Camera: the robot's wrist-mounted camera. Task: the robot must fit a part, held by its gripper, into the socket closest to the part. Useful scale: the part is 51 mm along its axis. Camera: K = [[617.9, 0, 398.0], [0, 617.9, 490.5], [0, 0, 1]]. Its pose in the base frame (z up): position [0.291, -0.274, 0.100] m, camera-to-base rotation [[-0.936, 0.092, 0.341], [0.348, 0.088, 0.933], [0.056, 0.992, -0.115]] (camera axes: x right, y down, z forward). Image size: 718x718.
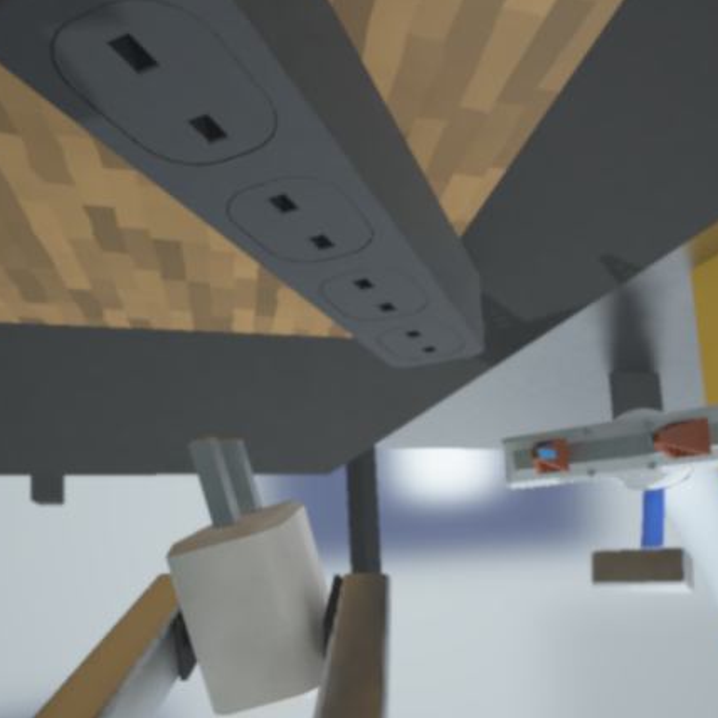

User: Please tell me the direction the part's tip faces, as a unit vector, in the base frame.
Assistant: [0.13, -0.26, -0.96]
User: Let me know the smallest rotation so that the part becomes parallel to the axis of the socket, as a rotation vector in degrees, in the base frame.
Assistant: [15, 7, 0]
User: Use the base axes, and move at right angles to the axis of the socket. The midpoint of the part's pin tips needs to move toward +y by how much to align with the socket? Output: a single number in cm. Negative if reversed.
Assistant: -1.20
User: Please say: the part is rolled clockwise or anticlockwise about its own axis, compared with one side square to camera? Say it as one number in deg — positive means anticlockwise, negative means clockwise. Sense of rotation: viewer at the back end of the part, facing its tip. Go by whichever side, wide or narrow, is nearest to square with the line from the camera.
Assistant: 14
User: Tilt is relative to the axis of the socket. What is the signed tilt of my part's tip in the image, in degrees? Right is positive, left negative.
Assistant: -15°
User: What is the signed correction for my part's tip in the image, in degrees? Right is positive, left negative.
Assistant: 15°
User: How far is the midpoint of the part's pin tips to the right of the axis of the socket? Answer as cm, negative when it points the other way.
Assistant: 0.74
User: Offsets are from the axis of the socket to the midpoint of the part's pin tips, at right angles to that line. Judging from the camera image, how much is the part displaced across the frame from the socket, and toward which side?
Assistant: 7.4 mm toward the right
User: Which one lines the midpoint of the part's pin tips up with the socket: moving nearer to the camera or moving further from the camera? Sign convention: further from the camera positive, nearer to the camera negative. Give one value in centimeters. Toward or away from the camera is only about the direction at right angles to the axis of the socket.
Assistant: -0.95
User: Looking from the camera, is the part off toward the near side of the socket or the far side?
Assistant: Far side
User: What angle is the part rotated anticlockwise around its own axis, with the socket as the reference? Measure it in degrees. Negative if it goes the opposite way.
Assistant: -21
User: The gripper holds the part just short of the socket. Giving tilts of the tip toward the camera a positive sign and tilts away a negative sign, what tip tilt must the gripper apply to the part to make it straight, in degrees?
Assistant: -7°
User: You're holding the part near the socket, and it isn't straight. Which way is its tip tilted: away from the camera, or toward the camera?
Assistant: toward
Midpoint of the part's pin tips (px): [217, 439]
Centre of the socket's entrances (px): [173, 95]
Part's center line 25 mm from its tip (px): [251, 553]
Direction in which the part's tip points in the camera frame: [-0.26, -0.96, -0.09]
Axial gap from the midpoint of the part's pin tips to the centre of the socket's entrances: 6.90 cm
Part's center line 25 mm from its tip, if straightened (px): [220, 560]
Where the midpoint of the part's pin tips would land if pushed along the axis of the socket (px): [210, 132]
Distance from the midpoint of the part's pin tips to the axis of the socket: 1.20 cm
